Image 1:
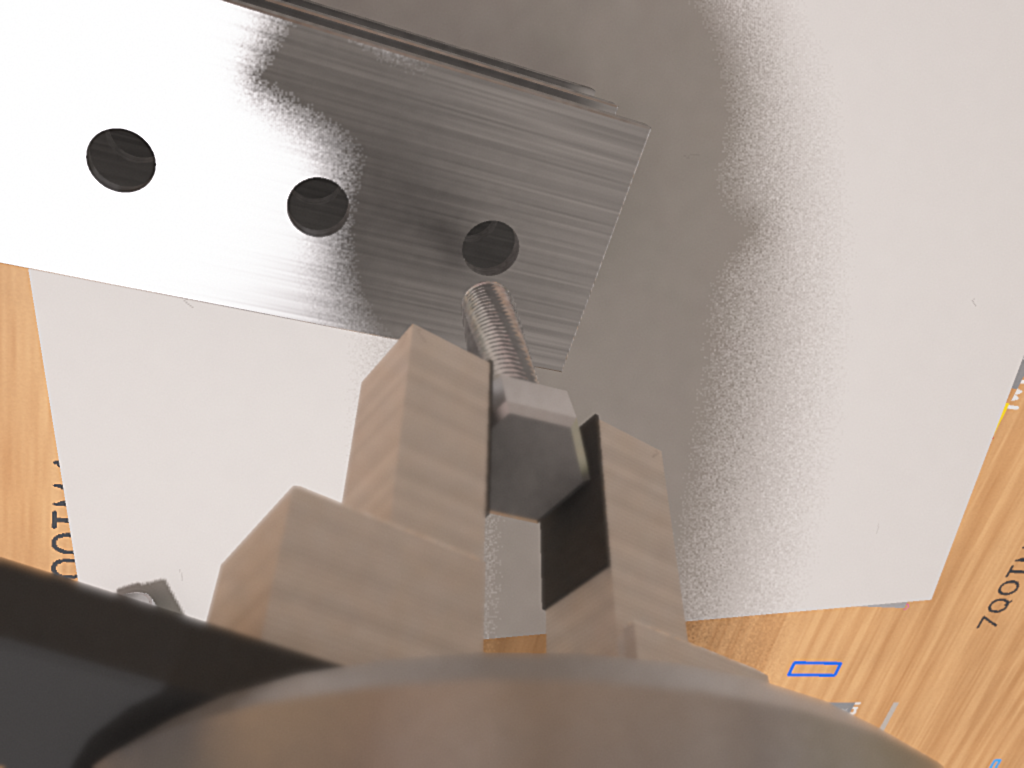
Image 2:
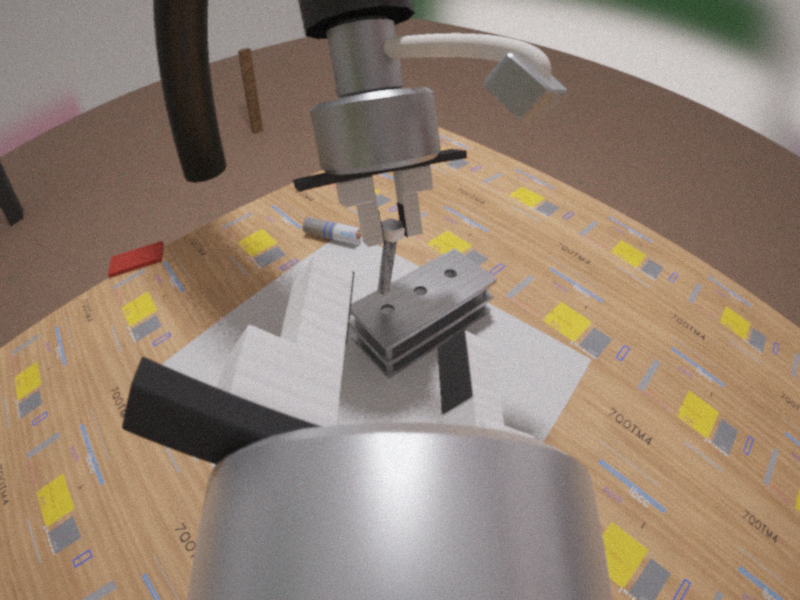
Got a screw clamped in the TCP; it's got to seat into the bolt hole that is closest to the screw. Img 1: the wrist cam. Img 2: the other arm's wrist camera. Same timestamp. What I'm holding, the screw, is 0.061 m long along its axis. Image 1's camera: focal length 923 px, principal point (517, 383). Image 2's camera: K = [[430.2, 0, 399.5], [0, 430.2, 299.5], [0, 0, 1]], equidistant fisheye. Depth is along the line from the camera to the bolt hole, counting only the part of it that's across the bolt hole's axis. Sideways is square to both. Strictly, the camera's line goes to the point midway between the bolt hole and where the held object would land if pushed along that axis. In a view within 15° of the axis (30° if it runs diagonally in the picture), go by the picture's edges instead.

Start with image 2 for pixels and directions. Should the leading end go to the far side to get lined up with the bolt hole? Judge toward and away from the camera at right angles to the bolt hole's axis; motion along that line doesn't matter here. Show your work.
Image 2: leading end at (383, 291), bolt hole at (387, 309)
Image 1: leading end at (487, 305), bolt hole at (490, 248)
Let g be the gap along the axis, d the offset away from image 2's camera, and s the offset to the right in image 2
s ≈ -2.8 mm
In image 2 it looks 13.8 mm out along the axis: 0.68 g + 0.73 d = 13.8
In image 1 it looks -5.7 mm across the axis (right is positive): -0.99 d - 0.16 s = -5.7
Solving: g = 13.6 mm, d = 6.2 mm
Answer: No
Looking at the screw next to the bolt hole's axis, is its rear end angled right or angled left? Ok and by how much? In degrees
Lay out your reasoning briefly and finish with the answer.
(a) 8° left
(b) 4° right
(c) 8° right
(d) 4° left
Leading end at (383, 291)
50 mm back along its center line: (390, 237)
If it were straight, that would be at (381, 239)
The difference has a component of 9.6 px right
At about 1.45 px/mm, that's 9.6 / 1.45 = 6.6 mm
Its rear end leans asin(6.6 / 50) = 8° that way, so its leading end points left
Answer: c
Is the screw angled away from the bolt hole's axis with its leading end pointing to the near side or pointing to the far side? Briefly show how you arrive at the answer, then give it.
Leading end at (383, 291)
50 mm back along its center line: (390, 237)
If it were straight, that would be at (381, 239)
The difference has a component of 2.1 px to the far side
At about 0.88 px/mm, that's 2.1 / 0.88 = 2.4 mm
Its rear end leans asin(2.4 / 50) = 3° that way, so its leading end points to the near side
Answer: Near side
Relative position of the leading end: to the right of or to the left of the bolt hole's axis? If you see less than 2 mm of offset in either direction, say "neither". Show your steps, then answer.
Leading end at (383, 291), bolt hole at (387, 309)
Gap along the axis ≈ 13.5 mm
Pushed straight in, it lands at (383, 303)
Its miss has a component of 3.5 px left
Scale that way ≈ 1.27 px/mm
Offset = 3.5 / 1.27 = 2.8 mm
Answer: Left
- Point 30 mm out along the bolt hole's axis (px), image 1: (525, 309)
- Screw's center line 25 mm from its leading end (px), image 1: (498, 356)
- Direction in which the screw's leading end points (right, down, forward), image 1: [-0.10, -0.40, 0.91]
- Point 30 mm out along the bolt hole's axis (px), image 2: (386, 281)
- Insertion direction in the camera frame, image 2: [0.00, 0.70, 0.72]
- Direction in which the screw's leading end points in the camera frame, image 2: [-0.13, 0.73, 0.67]
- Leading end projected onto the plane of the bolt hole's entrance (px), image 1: (474, 278)
